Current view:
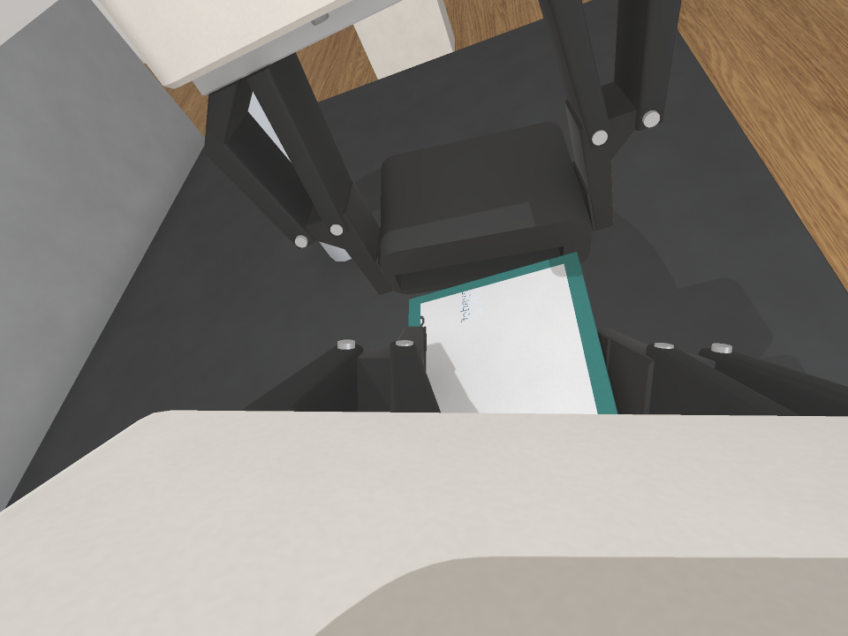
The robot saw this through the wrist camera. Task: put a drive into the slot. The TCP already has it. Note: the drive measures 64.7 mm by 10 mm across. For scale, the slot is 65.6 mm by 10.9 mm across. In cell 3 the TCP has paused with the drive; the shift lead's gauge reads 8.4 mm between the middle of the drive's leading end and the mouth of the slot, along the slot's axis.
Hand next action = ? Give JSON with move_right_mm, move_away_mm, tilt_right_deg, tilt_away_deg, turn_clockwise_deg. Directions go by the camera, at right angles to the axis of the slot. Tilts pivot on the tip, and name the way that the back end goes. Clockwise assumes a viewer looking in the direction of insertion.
{"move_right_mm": -4.4, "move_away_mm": 2.0, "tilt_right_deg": 2, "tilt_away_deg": 4, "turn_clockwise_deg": 12}
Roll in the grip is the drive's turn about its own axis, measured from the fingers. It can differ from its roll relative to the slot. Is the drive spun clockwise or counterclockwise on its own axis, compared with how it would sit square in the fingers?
Counterclockwise
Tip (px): [491, 282]
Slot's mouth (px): [477, 269]
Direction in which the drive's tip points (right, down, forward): [0.01, -0.82, 0.57]
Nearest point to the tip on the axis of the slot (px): [480, 287]
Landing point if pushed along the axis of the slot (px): [488, 264]
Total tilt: 4°
